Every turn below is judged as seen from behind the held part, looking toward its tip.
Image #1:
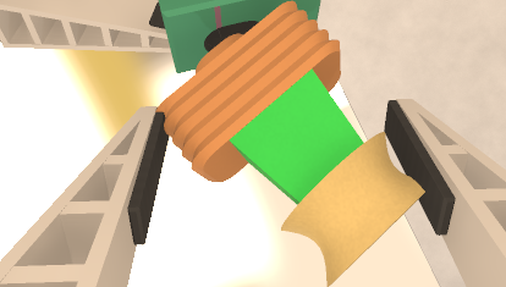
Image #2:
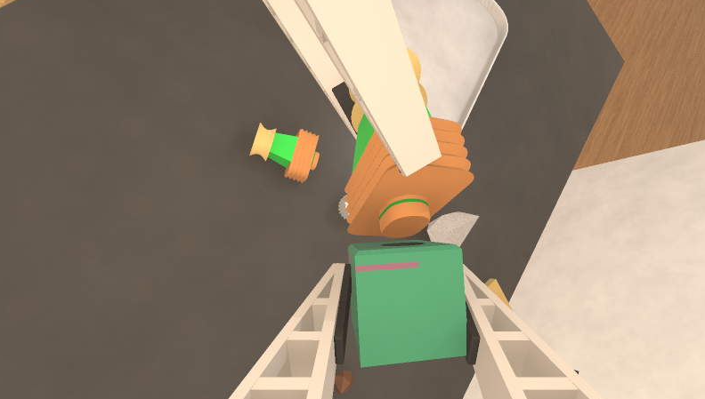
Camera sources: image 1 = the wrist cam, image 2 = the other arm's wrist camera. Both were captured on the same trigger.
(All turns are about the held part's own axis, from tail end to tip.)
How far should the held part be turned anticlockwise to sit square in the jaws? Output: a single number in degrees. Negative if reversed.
-14
